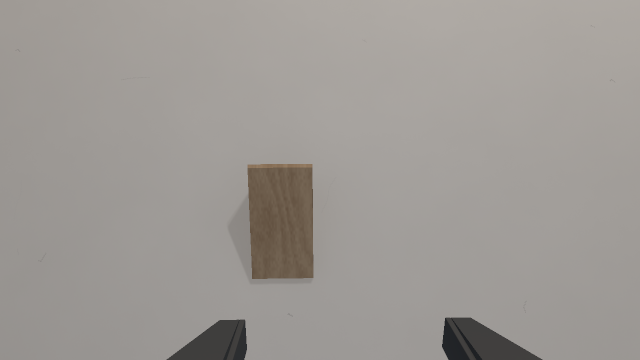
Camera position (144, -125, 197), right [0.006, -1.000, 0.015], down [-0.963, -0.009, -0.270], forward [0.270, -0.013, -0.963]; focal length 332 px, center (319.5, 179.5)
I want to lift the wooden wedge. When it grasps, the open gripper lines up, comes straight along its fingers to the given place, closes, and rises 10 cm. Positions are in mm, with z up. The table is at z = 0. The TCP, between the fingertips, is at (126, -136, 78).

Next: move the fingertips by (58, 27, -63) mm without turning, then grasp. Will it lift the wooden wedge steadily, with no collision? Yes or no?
Yes
